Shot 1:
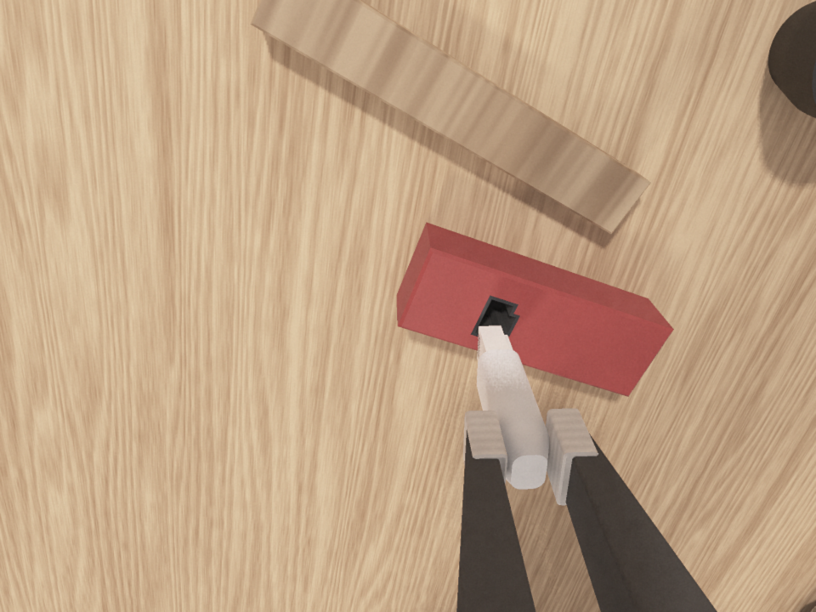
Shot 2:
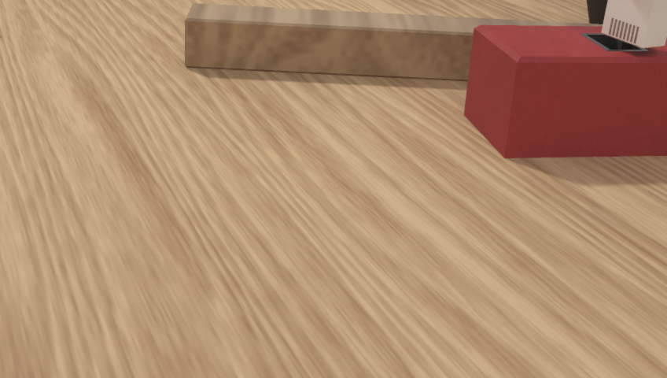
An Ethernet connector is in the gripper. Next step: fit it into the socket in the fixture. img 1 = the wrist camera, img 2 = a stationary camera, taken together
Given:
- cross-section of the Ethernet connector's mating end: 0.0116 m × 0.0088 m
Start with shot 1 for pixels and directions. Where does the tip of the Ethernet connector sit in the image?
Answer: (488, 341)
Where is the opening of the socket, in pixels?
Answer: (494, 319)
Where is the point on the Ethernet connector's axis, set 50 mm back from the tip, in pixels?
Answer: (525, 460)
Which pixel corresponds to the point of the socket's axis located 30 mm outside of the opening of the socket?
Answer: (512, 377)
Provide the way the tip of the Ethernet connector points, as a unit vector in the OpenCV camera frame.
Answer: [-0.05, -0.50, 0.86]
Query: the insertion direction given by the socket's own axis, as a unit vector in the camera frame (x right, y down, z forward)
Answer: [-0.03, -0.48, 0.88]
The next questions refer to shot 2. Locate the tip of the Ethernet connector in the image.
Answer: (632, 40)
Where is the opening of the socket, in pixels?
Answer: (613, 42)
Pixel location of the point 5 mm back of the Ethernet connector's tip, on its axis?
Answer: (637, 16)
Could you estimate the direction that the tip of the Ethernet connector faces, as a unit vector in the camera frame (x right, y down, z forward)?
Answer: [-0.09, 0.91, 0.40]
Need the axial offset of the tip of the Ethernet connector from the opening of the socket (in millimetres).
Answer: 2.3 mm
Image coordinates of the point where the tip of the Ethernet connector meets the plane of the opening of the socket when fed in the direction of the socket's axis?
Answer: (630, 50)
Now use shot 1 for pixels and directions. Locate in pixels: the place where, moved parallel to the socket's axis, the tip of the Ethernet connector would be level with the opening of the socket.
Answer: (487, 338)
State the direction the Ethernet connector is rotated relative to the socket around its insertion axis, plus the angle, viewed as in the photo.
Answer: counterclockwise, 21°
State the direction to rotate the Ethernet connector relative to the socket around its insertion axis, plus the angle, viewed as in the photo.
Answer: clockwise, 21°
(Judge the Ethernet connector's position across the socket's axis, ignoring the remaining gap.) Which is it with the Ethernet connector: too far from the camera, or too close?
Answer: Too far from the camera, 5.6 mm.
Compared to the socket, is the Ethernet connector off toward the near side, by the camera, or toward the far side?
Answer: Toward the far side, 5.6 mm.
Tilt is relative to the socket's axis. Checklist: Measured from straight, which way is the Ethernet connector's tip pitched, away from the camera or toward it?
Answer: The tip is pitched 2° toward the camera.
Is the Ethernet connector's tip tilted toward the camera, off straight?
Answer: Yes.
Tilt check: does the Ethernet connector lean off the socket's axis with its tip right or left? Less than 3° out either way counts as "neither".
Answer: neither
